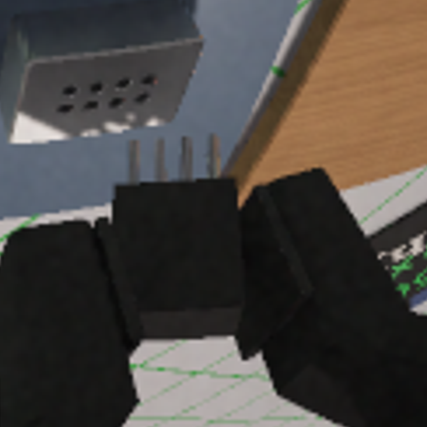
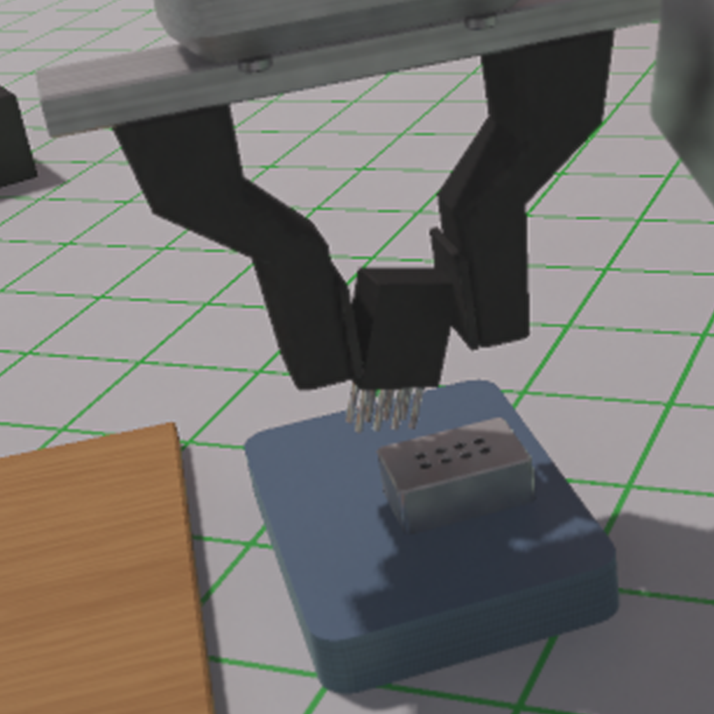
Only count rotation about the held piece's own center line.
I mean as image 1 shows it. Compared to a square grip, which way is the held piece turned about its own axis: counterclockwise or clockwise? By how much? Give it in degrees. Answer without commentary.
counterclockwise, 13°

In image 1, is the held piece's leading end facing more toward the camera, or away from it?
away

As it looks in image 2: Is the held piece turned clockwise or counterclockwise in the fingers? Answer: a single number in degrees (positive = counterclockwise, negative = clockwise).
13
